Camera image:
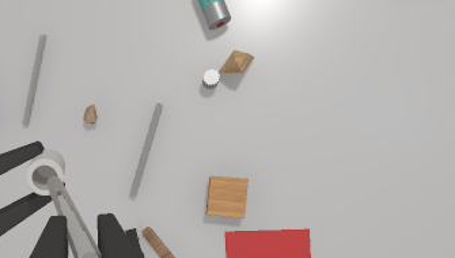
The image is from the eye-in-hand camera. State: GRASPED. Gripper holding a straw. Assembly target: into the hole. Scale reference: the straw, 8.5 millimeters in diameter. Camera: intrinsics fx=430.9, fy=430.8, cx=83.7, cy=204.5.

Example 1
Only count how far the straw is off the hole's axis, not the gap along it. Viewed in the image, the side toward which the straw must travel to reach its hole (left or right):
Left
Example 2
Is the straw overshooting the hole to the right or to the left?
right
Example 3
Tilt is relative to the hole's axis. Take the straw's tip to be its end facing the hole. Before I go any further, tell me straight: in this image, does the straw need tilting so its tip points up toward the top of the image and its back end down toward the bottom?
Yes
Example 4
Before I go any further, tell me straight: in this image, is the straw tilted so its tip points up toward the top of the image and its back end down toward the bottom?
No
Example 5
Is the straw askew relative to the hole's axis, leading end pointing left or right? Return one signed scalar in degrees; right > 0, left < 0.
-8
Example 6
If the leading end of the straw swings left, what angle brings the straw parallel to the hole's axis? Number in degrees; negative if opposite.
-8
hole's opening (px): [44, 177]
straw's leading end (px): [54, 183]
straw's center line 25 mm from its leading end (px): [59, 193]
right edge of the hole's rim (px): [57, 177]
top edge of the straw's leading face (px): [54, 175]
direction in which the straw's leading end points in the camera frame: [-0.17, -0.26, 0.95]
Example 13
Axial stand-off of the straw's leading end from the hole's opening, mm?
Unclear from this far: probably 0 to 26 mm. A closer look would help.
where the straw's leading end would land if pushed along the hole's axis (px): [54, 179]
